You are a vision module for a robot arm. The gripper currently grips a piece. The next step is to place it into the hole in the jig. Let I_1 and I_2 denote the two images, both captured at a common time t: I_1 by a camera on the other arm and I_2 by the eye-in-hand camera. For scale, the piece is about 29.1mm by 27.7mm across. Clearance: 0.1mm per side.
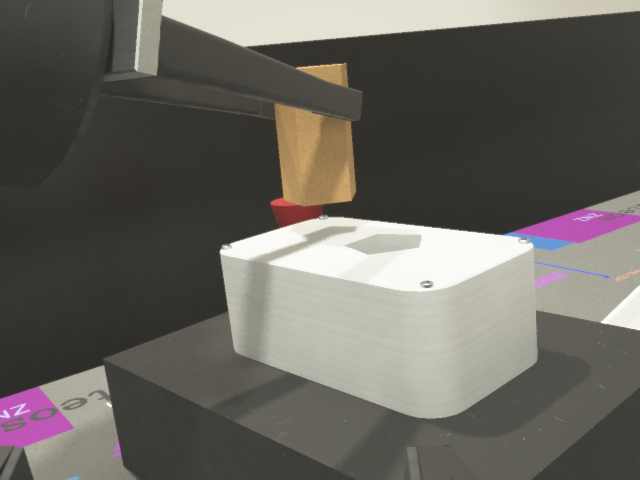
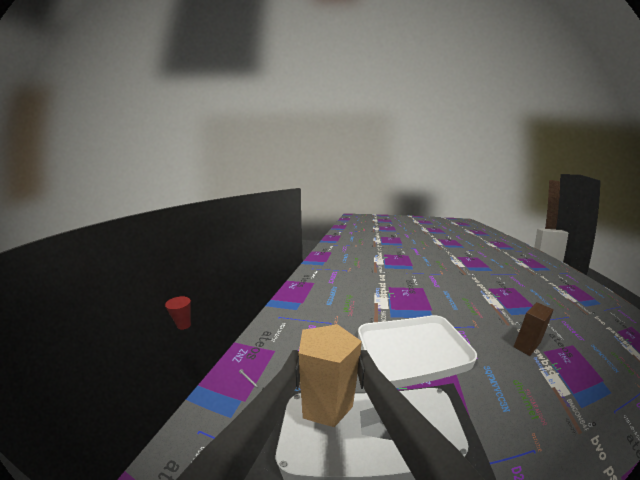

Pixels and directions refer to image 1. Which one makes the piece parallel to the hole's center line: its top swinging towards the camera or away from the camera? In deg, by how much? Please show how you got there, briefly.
If it were straight, the piece would be seen about 80° from end-on
It's seen about 79° from end-on
Its top leans 80 - 79 = 1° towards the camera, so its tip points away from the camera
Final answer: Away, 1°

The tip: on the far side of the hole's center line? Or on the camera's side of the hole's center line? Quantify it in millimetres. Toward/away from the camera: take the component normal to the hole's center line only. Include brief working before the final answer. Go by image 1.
Image 1: tip at [322, 197], hole at [385, 243]
Image 2: tip at [325, 407], hole at [381, 421]
Let g be the gap along the axis, d the offset away from image 1's camera, and s the offset to the right in image 1
s ≈ -22.0 mm
In image 1 it looks 19.8 mm out along the axis: 0.97 g + 0.25 d + 0.01 s = 19.8
In image 2 it looks -32.3 mm across the axis (right is positive): -0.9 d + 0.44 s = -32.3
Solving: g = 14.2 mm, d = 25.1 mm
Final answer: Far side, 25.1 mm

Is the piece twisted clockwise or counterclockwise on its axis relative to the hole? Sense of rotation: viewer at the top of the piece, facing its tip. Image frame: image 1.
Counterclockwise

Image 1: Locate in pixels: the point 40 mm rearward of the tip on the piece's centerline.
[313, 93]

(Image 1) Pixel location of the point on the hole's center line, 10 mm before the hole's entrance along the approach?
[383, 216]

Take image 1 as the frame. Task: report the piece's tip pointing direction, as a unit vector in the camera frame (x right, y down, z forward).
[0.09, 0.97, 0.25]

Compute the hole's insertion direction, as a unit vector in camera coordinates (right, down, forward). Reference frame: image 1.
[0.11, 0.97, 0.24]

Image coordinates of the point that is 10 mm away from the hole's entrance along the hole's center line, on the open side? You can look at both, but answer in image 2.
[383, 412]

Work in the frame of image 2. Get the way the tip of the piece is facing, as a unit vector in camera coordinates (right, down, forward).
[-0.01, 0.97, 0.23]

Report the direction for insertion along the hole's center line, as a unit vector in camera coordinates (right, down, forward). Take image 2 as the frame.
[0.01, 0.97, 0.24]

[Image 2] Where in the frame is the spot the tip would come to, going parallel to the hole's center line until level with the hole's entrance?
[325, 419]

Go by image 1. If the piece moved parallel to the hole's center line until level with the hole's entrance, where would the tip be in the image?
[326, 232]
